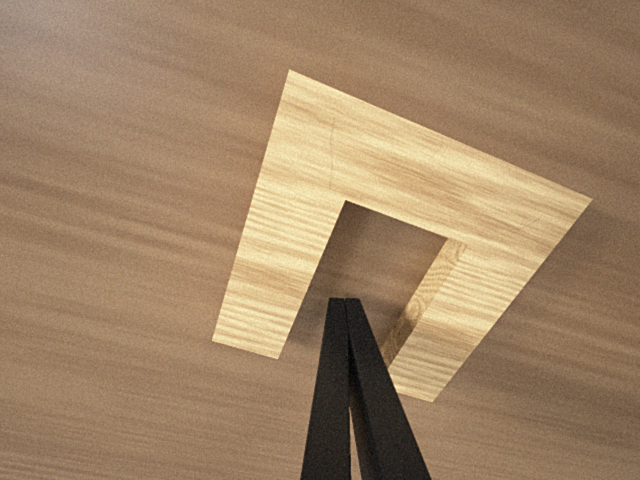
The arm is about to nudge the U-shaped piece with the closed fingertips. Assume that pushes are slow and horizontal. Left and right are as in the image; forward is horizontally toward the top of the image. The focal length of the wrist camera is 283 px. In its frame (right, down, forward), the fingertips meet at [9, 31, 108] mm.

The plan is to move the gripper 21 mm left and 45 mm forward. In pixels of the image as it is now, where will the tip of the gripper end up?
[281, 207]

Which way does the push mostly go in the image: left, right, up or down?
up

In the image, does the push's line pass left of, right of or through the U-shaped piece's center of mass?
Left of it

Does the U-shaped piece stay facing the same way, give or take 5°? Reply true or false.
false

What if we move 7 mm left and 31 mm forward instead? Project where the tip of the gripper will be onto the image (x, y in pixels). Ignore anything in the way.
[324, 245]
